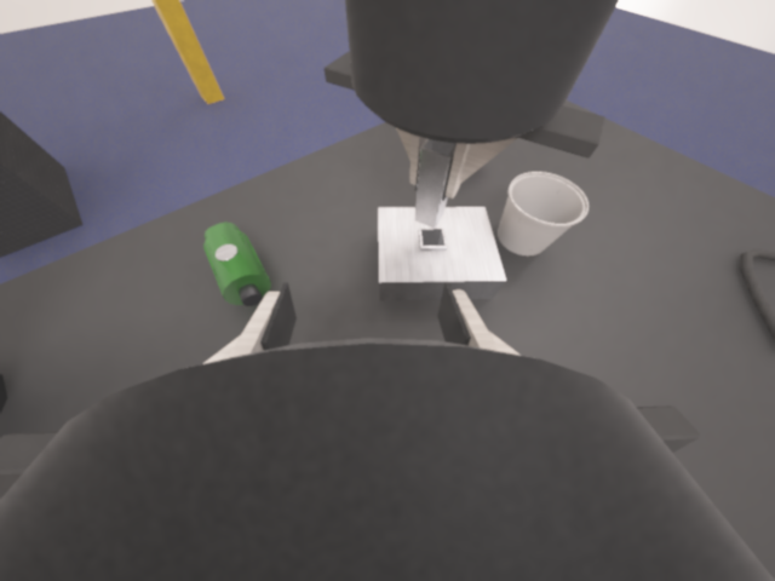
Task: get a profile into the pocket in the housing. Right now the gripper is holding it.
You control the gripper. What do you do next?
Tilt the profile's tail end 6 degrees away from the camera, pivoting on its leading end. Turn it 30 degrees counterclockwise, as seen from its tail end. Shift the profile 5.3 mm right and 1.4 mm toward the camera. Then push it straight in.

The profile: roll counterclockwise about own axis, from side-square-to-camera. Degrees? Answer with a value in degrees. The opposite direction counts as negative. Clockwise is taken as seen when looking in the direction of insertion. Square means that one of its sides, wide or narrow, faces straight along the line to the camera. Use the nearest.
-17
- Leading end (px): [429, 216]
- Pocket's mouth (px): [432, 237]
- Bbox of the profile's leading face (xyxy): [413, 204, 444, 228]
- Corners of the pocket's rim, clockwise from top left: [420, 229], [442, 228], [445, 245], [422, 246]
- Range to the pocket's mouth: 19.4 cm
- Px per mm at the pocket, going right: 1.4
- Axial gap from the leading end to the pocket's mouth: 17.2 mm
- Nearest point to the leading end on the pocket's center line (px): [437, 219]
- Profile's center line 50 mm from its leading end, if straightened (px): [444, 140]
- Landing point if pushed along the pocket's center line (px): [425, 234]
